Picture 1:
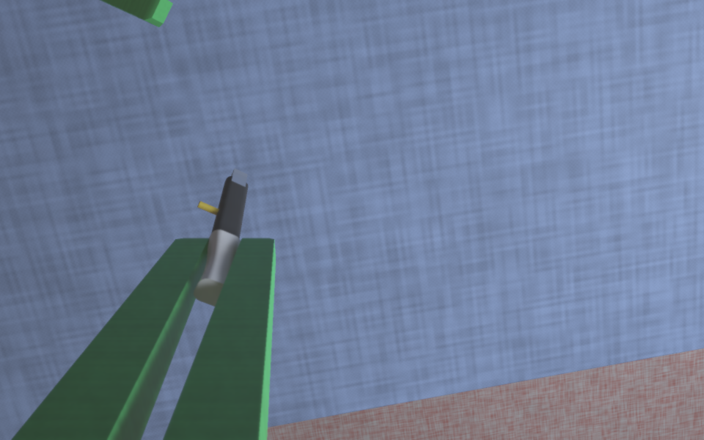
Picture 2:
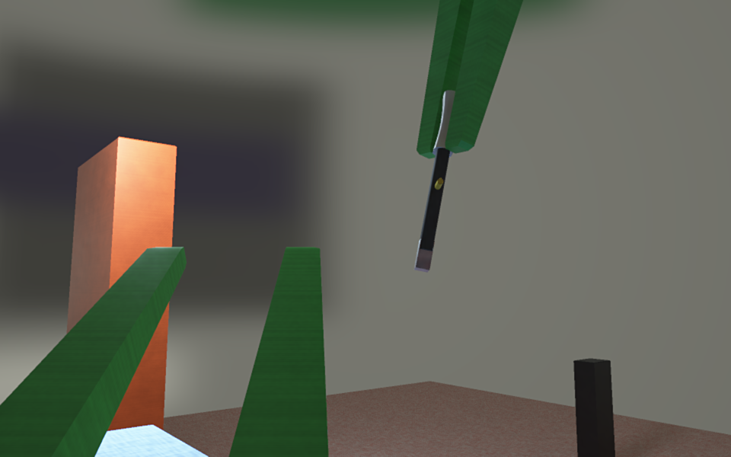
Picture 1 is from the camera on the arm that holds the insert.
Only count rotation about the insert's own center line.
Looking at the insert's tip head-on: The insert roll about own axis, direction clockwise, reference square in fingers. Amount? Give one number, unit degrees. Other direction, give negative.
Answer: -30
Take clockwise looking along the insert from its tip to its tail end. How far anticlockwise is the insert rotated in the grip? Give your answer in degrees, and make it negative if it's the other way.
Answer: +30
